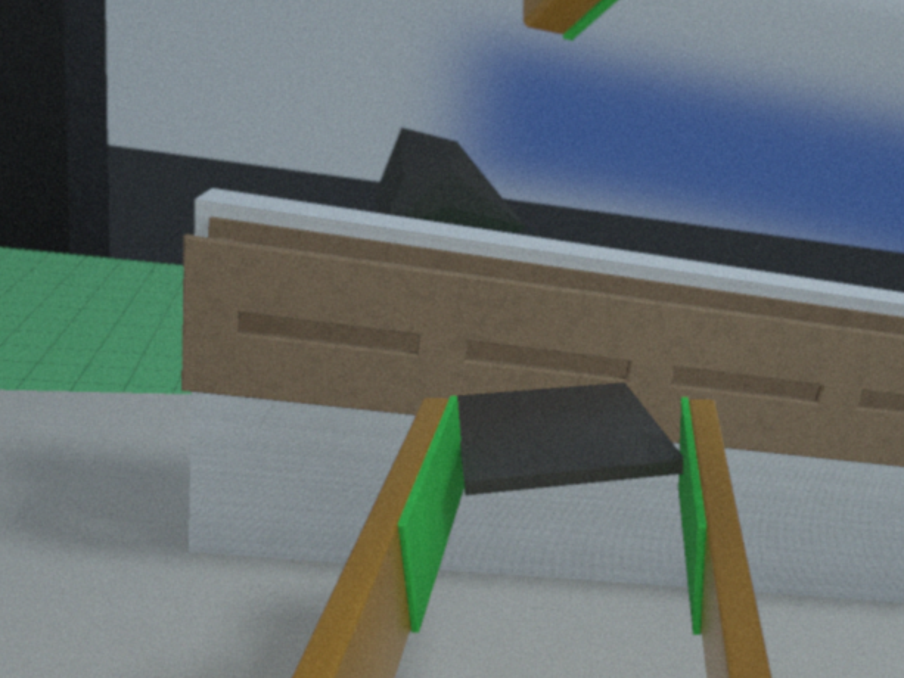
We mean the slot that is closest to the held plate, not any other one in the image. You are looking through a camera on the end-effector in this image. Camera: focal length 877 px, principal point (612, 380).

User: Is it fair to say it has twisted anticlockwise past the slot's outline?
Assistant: Yes
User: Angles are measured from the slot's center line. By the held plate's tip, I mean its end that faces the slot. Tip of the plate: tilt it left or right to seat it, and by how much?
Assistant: Right by 4°
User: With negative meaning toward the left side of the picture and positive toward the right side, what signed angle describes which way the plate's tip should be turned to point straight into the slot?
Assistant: +4°
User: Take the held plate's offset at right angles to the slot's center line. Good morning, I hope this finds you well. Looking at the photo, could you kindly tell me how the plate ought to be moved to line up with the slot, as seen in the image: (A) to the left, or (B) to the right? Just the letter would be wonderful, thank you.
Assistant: B
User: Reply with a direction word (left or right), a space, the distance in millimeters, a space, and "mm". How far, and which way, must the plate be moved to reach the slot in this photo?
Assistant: right 2.7 mm
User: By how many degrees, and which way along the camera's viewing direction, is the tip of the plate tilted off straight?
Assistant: 6° away from the camera
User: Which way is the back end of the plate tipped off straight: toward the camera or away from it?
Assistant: The back end is tipped toward the camera.
